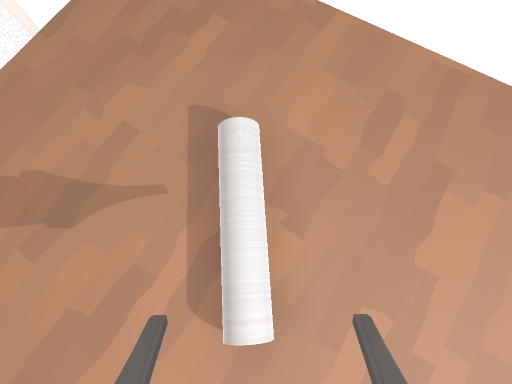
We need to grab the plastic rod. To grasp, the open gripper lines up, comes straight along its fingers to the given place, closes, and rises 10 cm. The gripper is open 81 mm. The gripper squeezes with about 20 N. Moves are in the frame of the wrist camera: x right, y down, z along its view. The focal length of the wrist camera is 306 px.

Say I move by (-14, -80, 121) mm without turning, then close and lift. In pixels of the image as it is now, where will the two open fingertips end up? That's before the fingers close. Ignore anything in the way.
(192, 161) and (289, 161)

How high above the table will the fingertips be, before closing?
10 mm

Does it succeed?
Yes.
